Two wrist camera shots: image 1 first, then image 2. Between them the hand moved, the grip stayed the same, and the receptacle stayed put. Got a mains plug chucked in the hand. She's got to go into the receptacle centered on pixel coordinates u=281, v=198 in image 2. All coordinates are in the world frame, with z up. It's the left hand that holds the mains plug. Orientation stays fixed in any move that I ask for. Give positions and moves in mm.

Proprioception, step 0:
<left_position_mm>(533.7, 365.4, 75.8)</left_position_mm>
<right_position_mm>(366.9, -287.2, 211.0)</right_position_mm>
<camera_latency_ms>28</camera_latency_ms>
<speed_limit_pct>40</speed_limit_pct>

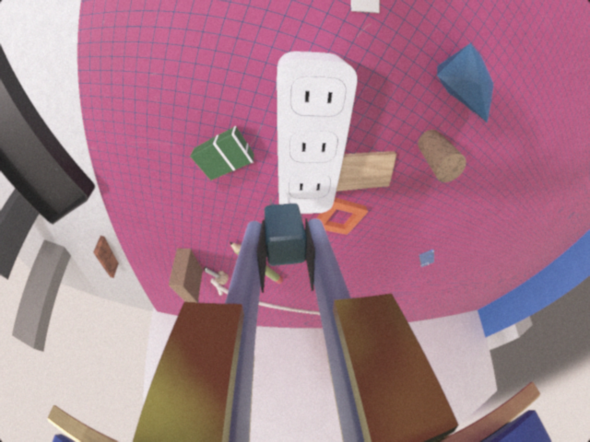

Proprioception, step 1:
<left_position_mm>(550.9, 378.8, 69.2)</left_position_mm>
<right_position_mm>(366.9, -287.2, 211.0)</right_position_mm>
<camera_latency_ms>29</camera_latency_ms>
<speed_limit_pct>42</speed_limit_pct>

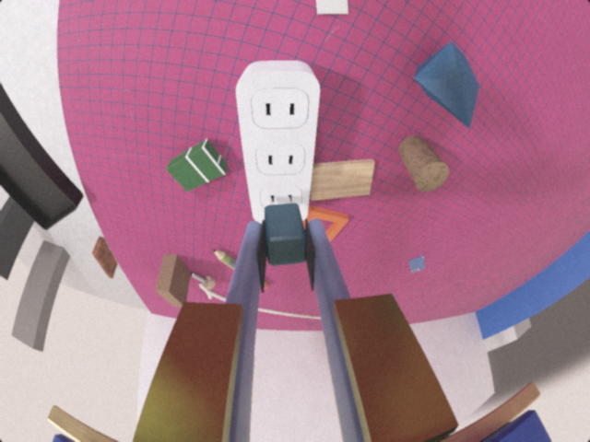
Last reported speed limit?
42%
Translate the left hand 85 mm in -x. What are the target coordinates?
(465.9, 378.8, 69.2)
